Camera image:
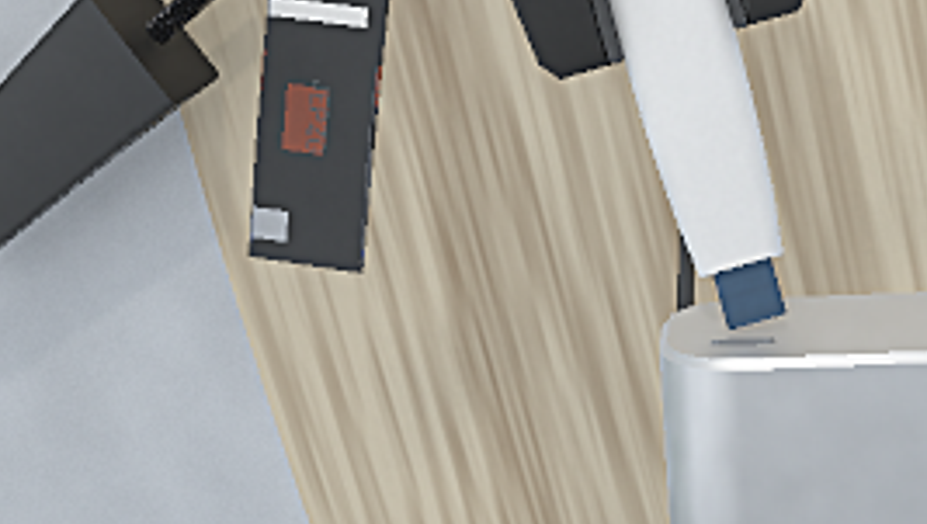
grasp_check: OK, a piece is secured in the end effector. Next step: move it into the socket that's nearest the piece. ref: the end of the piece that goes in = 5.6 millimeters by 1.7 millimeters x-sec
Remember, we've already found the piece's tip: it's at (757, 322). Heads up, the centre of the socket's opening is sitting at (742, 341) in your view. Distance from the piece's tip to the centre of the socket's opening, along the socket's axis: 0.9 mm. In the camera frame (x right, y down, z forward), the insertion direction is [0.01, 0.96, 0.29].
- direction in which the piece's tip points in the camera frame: [0.28, 0.96, 0.02]
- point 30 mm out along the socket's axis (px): (730, 7)
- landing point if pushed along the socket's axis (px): (758, 331)
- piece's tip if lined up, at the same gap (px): (742, 331)
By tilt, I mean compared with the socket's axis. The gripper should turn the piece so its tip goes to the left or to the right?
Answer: So the tip goes to the left.
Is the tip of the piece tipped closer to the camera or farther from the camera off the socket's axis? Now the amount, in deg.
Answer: closer, 17 degrees
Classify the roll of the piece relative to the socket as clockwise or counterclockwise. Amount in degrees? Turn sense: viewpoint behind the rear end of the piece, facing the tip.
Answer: clockwise, 5 degrees
